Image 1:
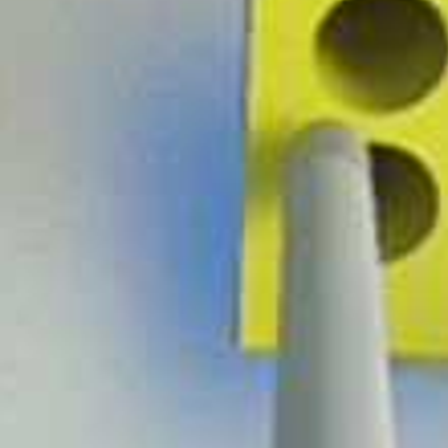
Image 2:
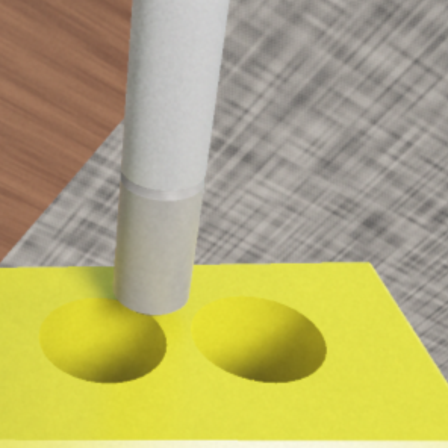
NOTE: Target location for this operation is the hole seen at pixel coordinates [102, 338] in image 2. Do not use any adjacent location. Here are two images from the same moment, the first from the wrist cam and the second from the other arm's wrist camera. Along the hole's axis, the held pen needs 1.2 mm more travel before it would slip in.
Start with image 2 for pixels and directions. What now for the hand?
Shift the held pen 4.1 mm left and 5.1 mm toward the camera. Then slide it straight in.
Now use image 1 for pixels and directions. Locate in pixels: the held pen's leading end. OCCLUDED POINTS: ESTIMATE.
(325, 153)
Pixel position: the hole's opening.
(371, 204)
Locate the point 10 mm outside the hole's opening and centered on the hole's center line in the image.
(374, 238)
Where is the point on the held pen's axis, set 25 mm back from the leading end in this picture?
(327, 238)
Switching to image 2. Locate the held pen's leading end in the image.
(149, 298)
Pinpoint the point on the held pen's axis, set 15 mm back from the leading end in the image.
(163, 165)
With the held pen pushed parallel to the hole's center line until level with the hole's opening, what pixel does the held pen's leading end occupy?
(148, 307)
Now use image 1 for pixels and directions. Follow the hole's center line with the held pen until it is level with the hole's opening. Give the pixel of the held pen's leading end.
(325, 150)
